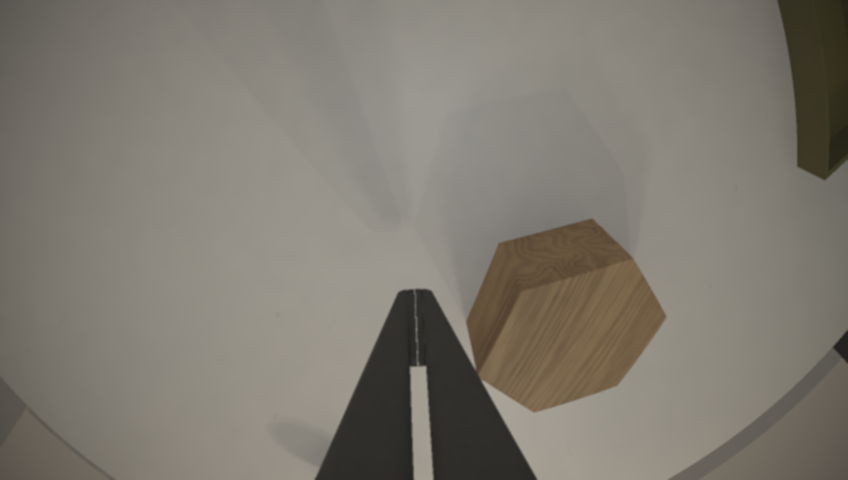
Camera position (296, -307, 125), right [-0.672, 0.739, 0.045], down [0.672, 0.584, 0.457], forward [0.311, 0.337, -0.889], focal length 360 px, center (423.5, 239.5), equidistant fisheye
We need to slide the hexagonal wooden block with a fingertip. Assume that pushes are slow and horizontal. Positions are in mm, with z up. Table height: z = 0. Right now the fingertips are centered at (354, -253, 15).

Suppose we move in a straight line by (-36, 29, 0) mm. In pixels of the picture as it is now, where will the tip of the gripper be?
(535, 273)

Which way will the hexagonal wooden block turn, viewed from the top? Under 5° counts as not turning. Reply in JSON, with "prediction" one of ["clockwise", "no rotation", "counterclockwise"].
{"prediction": "clockwise"}
